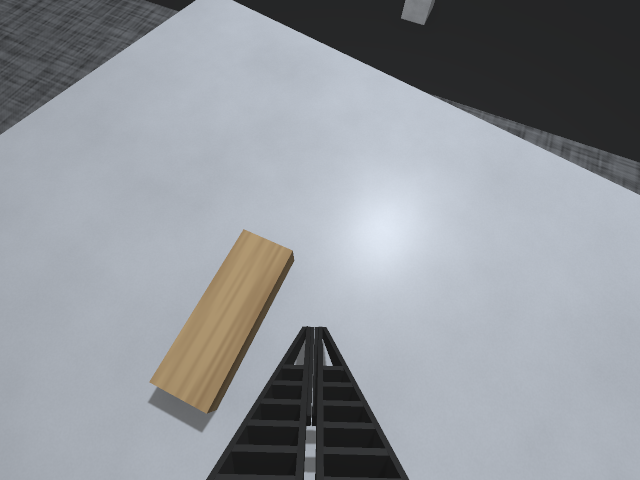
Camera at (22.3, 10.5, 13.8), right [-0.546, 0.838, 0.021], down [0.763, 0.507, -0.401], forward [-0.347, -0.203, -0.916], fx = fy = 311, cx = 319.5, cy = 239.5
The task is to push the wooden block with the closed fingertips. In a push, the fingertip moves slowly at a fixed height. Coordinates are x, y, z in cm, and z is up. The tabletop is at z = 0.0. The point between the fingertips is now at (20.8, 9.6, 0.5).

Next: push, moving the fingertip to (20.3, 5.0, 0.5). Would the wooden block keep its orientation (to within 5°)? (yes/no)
no
